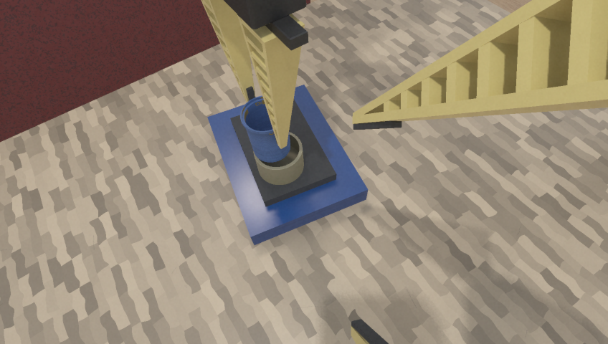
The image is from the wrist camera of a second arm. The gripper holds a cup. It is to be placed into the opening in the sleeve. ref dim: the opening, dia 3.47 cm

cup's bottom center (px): (271, 147)
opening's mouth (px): (277, 149)
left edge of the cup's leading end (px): (253, 150)
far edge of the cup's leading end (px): (269, 133)
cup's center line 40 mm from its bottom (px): (264, 113)
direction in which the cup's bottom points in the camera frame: [0.05, 0.54, 0.84]
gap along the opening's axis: 1.3 mm
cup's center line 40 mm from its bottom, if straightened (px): (264, 113)
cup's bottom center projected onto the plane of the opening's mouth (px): (272, 148)

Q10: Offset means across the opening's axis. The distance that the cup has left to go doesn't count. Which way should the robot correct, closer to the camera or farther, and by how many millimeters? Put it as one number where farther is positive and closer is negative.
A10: -2.2 mm

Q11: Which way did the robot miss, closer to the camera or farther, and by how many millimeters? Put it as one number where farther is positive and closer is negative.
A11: +2.2 mm

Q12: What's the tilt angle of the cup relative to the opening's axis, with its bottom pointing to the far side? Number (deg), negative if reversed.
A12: 0
